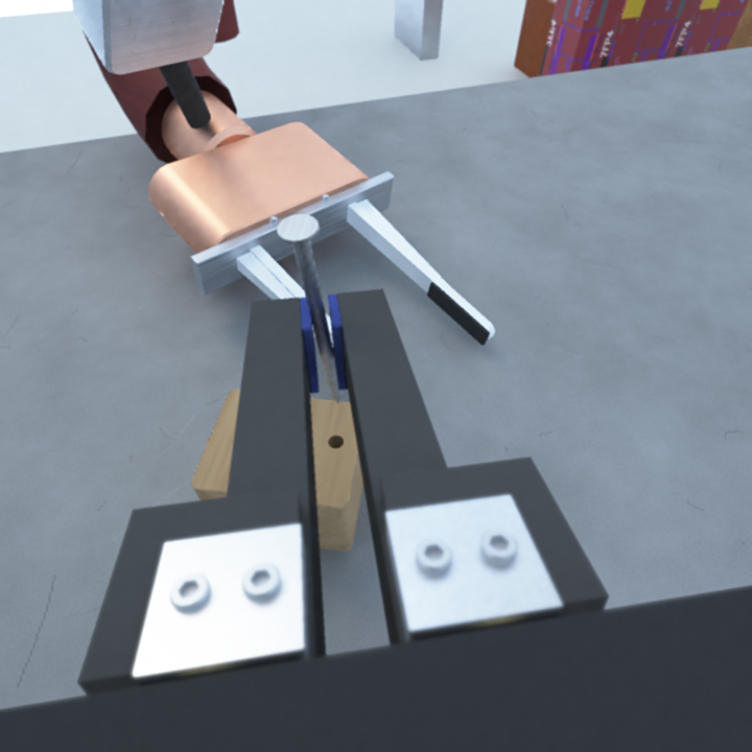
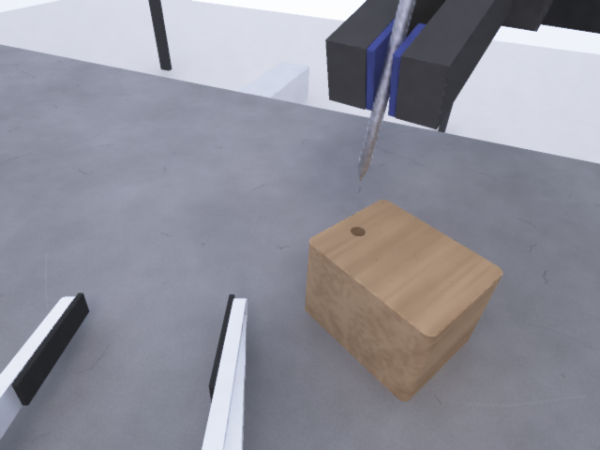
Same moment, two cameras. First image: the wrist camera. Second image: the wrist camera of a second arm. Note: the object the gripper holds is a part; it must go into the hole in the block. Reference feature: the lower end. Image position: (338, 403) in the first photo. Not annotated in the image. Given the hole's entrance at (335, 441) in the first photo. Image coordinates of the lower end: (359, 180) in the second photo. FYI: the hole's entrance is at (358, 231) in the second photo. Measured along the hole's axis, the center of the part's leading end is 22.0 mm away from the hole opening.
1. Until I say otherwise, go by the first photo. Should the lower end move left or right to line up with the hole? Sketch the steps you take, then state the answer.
Lower end at (338, 403), hole at (335, 441)
Gap along the axis ≈ 22.0 mm
Pushed straight in, it lands at (341, 439)
Its miss has a component of 6.1 px right
Scale that way ≈ 2.8 px/mm
Offset = 6.1 / 2.8 = 2.2 mm
=> Left
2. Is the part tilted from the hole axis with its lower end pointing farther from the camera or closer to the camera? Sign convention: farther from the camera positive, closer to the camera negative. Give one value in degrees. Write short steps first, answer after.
If it were straight, the part would be seen about 37° from end-on
It's seen about 34° from end-on
Its rear end leans 37 - 34 = 3° closer to the camera, so its lower end points farther from the camera
=> 3
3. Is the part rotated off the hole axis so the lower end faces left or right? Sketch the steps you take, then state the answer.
Lower end at (338, 403)
50 mm back along its center line: (312, 291)
If it were straight, that would be at (327, 283)
The difference has a component of 15.5 px left
At about 4.06 px/mm, that's 15.5 / 4.06 = 3.8 mm
Its rear end leans asin(3.8 / 50) = 4° that way, so its lower end points right
=> Right
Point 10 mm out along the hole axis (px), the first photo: (334, 426)
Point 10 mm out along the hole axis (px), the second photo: (361, 210)
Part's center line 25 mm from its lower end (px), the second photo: (378, 110)
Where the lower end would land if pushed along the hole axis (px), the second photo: (352, 230)
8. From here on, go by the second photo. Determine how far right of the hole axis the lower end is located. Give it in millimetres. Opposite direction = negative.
-2.3
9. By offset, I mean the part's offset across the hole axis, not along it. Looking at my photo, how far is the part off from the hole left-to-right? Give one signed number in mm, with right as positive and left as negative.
-2.3 mm
